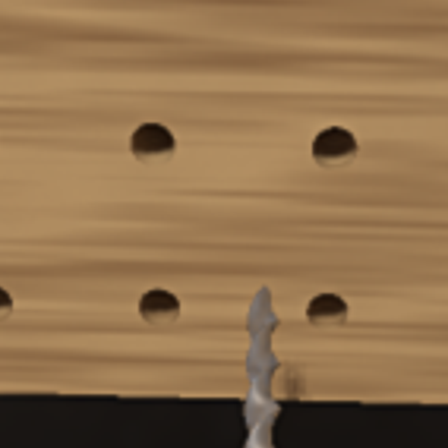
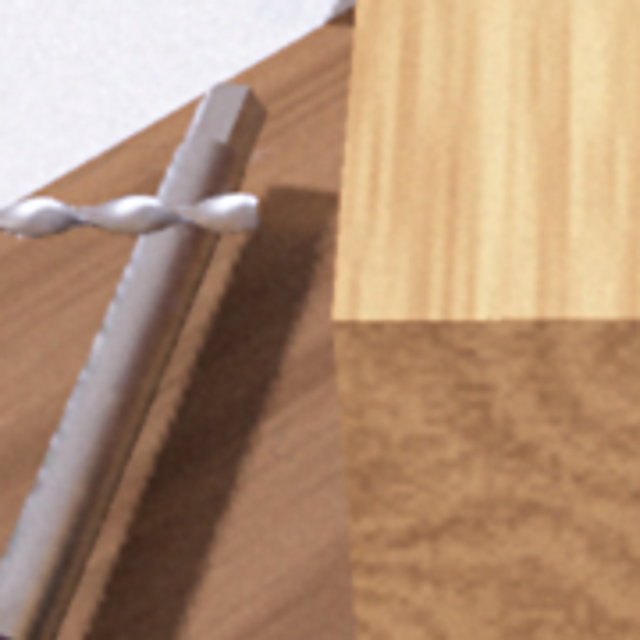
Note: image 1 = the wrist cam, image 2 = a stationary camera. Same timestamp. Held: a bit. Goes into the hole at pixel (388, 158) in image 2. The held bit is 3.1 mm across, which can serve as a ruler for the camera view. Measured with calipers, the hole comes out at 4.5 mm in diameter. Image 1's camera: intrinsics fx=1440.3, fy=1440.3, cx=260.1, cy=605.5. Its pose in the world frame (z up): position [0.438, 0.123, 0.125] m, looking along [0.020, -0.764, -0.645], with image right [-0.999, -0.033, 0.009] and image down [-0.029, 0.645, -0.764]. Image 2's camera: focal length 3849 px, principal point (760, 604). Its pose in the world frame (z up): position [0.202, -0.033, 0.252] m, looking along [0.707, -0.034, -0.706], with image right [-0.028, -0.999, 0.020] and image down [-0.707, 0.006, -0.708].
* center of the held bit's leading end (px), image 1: (263, 300)
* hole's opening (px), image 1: (334, 148)
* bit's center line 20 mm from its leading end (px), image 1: (262, 411)
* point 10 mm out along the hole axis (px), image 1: (335, 192)
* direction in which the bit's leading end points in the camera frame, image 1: [0.01, -0.65, 0.76]
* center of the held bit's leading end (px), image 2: (257, 213)
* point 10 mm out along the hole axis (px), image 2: (257, 158)
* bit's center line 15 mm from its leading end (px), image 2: (67, 217)
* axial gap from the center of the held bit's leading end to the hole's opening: 11.2 mm
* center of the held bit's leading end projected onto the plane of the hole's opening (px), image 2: (398, 213)
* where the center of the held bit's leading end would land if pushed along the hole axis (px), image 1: (267, 247)
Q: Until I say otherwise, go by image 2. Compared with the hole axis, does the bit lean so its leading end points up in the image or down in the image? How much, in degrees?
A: up, 1°
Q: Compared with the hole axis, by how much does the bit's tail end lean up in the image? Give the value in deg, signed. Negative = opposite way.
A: -1
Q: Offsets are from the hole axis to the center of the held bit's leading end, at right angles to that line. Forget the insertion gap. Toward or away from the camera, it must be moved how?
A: Toward the camera
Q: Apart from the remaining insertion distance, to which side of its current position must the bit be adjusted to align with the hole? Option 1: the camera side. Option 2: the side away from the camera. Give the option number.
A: 1
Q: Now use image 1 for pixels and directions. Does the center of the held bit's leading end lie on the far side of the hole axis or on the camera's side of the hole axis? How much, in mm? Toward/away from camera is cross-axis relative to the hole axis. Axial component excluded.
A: far side, 10.7 mm
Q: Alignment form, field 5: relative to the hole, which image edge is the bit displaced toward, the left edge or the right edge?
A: Left edge
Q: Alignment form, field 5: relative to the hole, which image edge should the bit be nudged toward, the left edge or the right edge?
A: Right edge
